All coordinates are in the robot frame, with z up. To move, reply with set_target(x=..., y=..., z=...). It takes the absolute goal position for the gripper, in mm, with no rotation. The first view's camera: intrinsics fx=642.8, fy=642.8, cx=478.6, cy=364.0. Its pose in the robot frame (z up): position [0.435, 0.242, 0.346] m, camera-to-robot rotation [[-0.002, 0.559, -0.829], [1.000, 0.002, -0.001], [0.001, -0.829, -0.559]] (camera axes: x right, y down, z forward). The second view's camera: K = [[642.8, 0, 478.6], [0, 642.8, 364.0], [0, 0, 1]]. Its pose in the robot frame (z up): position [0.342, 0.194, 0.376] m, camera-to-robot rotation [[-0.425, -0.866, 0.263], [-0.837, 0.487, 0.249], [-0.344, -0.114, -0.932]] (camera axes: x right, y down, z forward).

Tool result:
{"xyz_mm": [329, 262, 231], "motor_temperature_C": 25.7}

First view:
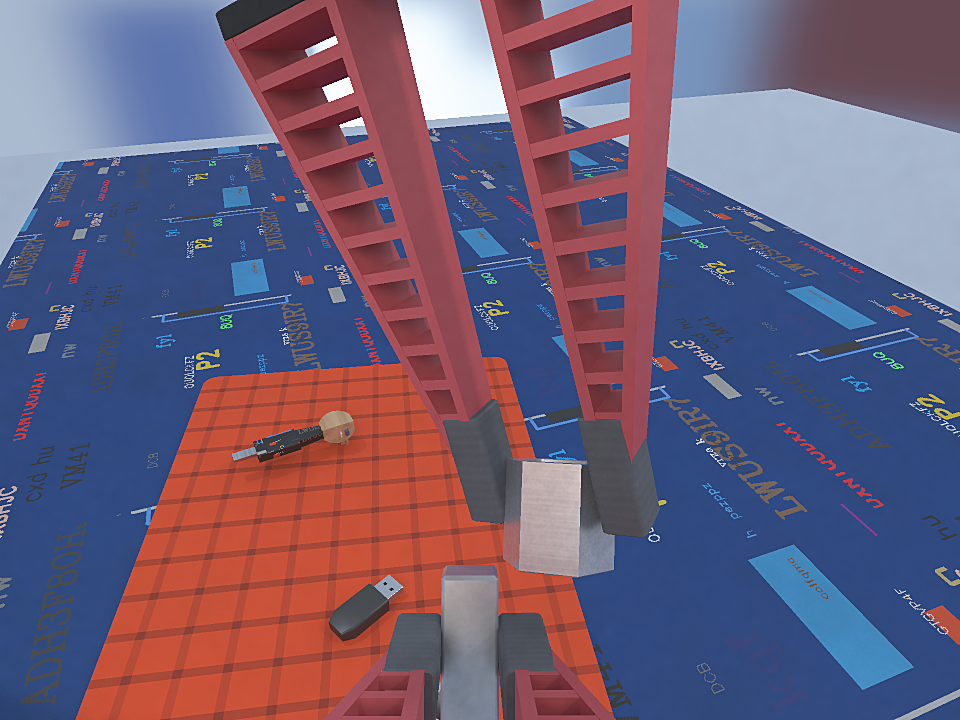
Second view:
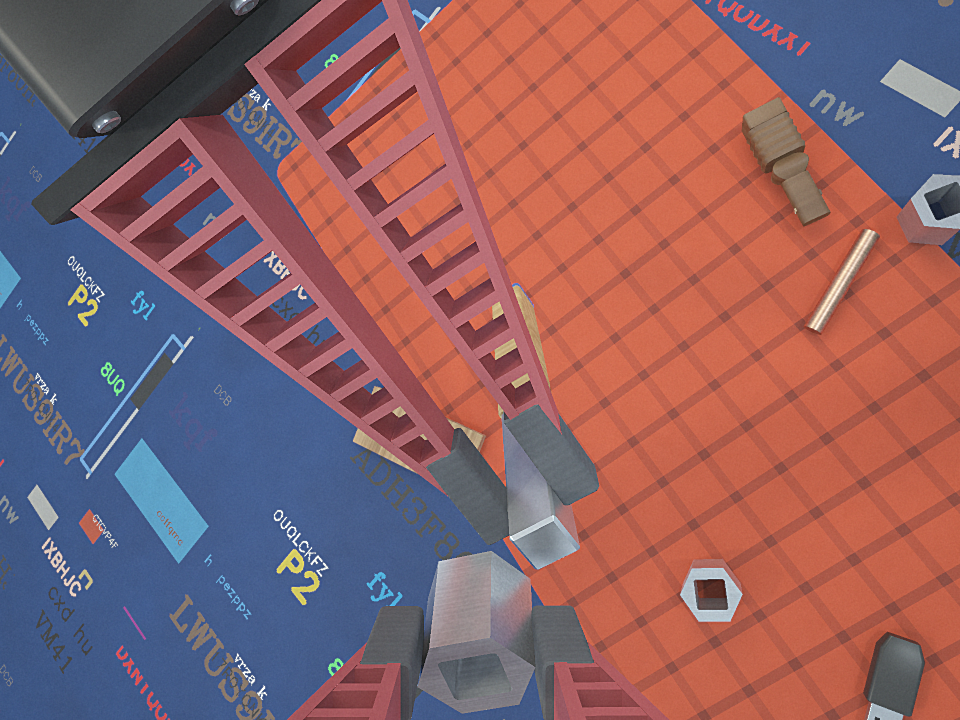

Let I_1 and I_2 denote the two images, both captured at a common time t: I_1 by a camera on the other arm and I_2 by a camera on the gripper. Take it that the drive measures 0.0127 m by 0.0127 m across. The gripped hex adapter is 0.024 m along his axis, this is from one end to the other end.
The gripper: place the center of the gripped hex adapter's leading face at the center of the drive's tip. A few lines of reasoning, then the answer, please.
Now at [329, 262, 231]
Move by [2, -20, 1]
x: 329 + 2 = 331
y: 262 - 20 = 242
z: 231 + 1 = 232
So: set_target(x=331, y=242, z=232)
